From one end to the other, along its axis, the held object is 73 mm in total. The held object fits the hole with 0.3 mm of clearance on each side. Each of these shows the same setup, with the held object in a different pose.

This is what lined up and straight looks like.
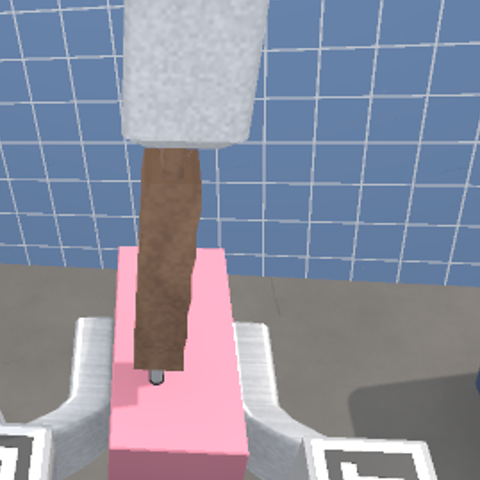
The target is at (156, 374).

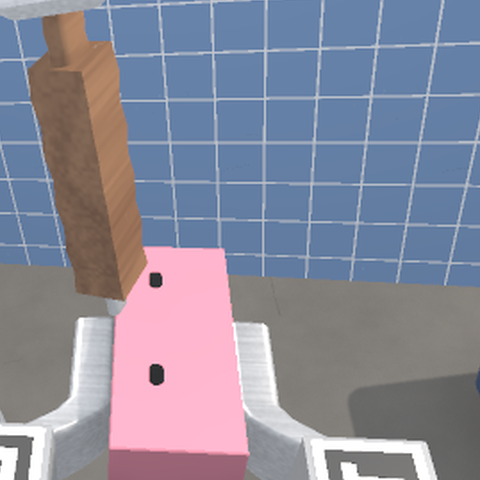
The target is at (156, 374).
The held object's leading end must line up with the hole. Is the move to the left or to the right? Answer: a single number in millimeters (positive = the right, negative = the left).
+6.0
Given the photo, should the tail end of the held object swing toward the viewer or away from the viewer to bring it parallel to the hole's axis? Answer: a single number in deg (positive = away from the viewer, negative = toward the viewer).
-2
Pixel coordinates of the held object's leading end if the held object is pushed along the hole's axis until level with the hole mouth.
(116, 371)
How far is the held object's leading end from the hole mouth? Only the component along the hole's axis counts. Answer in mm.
13.4 mm

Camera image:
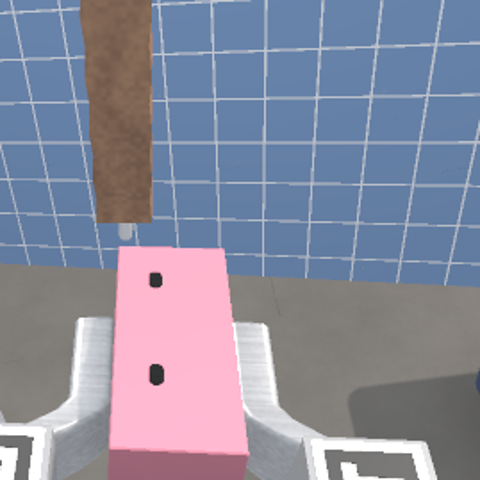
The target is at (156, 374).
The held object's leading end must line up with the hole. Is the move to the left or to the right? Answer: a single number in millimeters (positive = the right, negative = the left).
+5.3
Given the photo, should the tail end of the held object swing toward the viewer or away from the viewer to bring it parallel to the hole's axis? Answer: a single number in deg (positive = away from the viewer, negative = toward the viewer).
+7
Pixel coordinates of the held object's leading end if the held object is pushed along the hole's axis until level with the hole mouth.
(122, 348)
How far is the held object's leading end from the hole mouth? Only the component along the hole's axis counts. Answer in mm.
23.1 mm

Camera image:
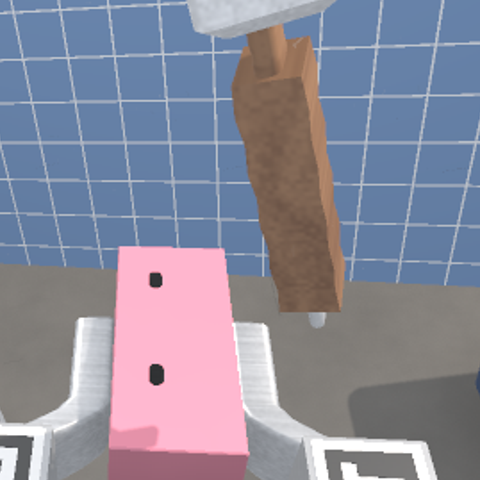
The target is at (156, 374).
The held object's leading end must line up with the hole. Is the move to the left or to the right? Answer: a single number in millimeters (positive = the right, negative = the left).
-20.3
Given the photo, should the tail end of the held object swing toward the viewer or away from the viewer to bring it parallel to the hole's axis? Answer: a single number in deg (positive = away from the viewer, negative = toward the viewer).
+5
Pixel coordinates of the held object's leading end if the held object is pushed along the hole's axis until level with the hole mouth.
(294, 406)
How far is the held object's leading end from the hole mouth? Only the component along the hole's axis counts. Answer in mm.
17.8 mm

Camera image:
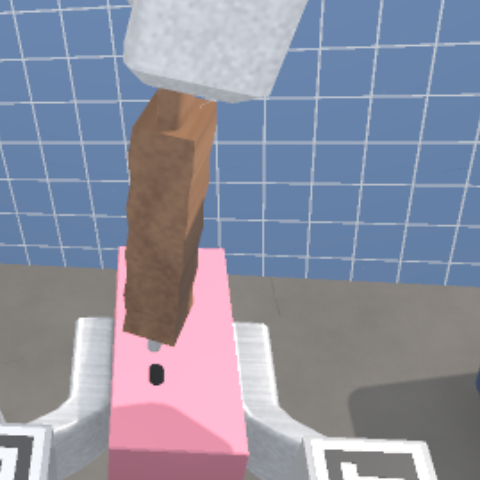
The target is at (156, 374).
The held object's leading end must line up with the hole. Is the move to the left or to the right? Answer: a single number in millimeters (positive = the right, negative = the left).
+0.3
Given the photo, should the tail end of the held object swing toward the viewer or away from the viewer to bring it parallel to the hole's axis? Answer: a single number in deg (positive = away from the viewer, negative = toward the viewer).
+4
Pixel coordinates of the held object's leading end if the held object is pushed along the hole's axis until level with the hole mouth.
(152, 391)
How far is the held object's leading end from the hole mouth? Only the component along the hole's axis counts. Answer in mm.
10.3 mm

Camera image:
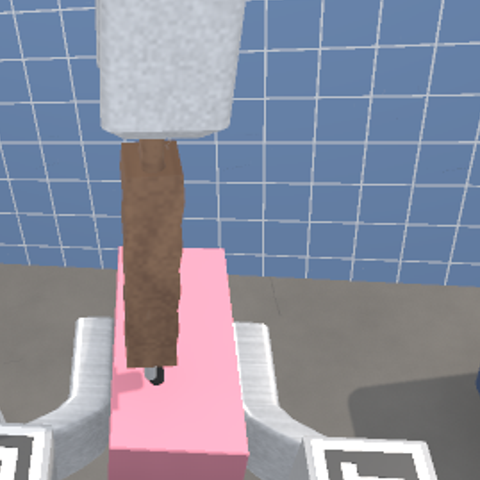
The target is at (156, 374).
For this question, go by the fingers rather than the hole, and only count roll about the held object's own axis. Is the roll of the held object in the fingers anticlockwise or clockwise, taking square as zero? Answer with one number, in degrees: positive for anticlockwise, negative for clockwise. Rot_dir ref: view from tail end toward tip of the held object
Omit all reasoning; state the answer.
0
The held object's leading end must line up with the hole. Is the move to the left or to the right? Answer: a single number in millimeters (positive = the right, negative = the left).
+1.0
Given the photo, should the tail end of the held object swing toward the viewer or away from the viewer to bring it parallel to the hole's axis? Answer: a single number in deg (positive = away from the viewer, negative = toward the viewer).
0
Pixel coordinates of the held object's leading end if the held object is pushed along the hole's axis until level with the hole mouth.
(149, 377)
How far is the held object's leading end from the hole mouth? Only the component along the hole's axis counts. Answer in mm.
1.5 mm

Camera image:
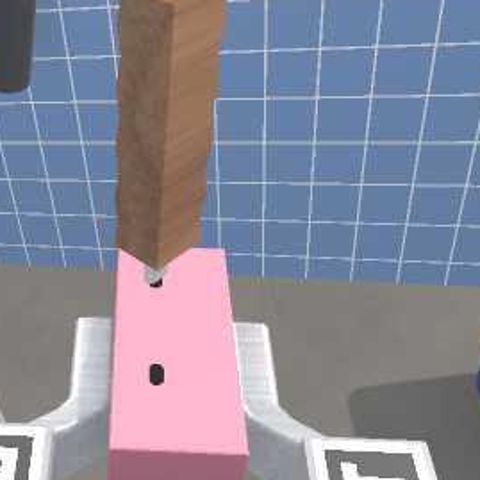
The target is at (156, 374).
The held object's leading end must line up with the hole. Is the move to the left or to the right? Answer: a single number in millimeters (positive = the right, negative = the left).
+1.1
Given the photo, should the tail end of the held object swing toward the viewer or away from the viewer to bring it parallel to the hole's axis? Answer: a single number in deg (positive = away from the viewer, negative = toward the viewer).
0
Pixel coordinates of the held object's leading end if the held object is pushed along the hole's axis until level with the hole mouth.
(148, 387)
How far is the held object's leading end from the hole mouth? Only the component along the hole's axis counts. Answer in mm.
21.9 mm

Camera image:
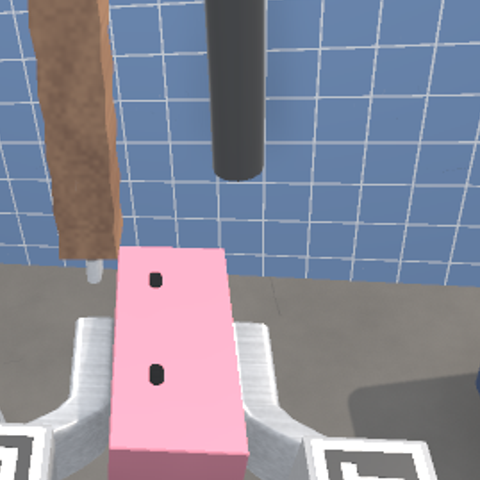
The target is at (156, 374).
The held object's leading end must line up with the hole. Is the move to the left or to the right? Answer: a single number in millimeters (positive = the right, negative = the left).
+8.9
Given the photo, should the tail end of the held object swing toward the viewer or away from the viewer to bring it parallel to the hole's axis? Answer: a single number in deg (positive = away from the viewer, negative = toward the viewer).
-4
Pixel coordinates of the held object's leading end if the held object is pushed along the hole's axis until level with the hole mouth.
(96, 387)
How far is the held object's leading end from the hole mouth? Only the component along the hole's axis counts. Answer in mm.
22.1 mm
